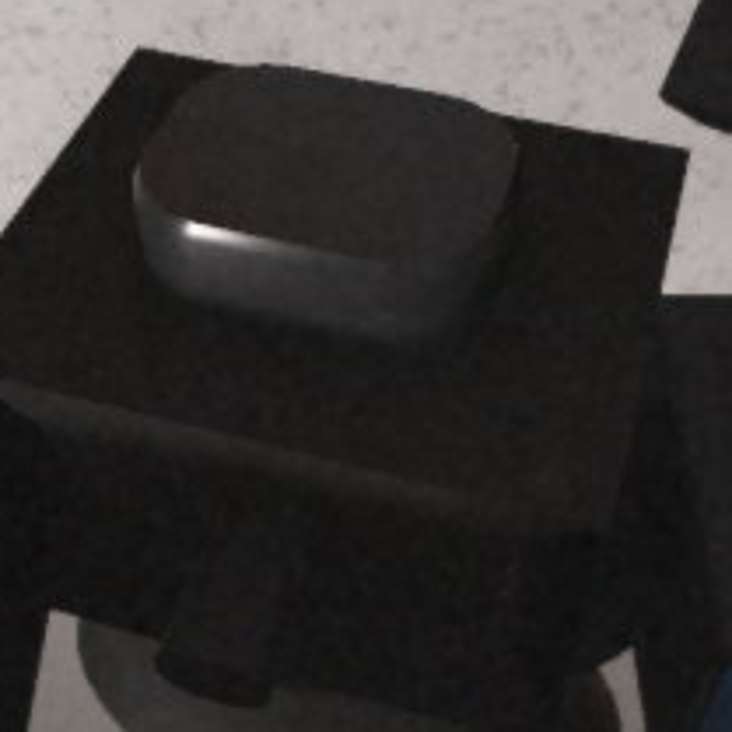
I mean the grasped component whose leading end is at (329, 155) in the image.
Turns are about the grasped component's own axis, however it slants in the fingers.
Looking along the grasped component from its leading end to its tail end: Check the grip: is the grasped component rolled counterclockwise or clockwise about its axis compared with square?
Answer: Clockwise
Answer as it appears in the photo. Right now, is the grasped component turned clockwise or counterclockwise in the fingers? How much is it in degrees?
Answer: Clockwise, 17°
